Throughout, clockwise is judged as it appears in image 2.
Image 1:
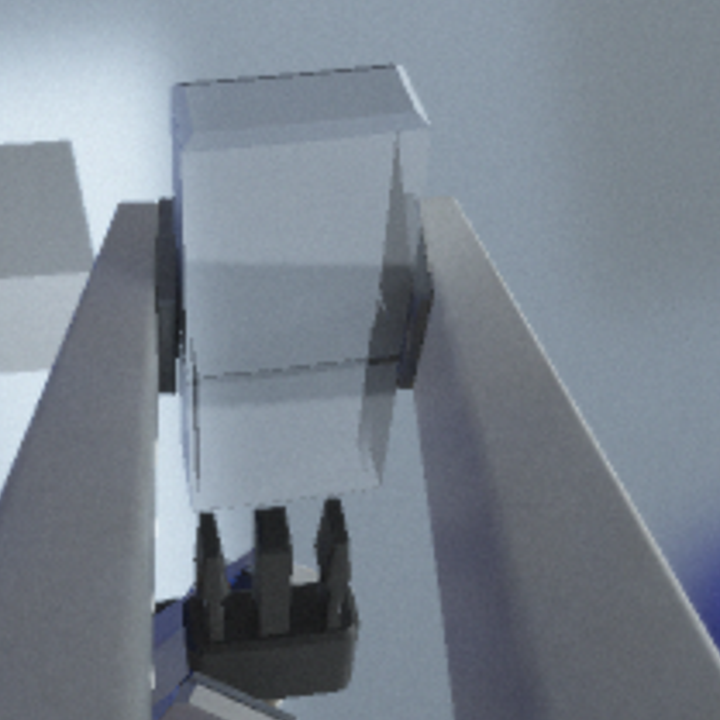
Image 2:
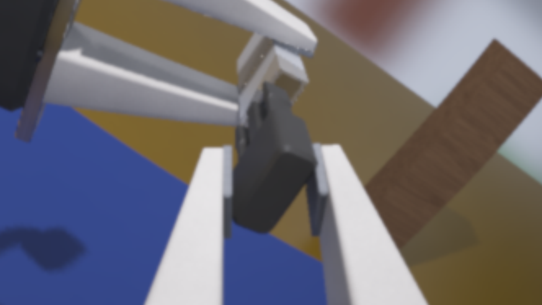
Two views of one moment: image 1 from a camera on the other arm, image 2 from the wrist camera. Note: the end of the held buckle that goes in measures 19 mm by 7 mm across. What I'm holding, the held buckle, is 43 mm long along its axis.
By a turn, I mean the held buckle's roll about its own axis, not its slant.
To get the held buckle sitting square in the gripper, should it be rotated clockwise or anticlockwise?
Anticlockwise
